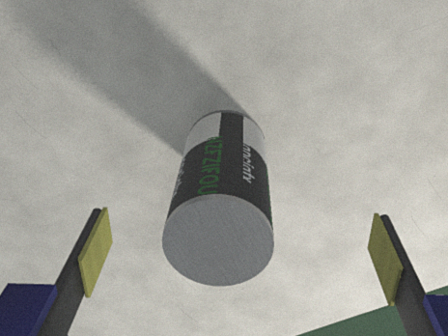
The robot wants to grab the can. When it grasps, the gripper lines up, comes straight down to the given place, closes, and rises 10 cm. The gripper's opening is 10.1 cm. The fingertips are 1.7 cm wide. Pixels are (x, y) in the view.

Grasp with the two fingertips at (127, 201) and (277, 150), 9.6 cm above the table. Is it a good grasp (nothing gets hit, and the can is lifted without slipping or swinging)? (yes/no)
no
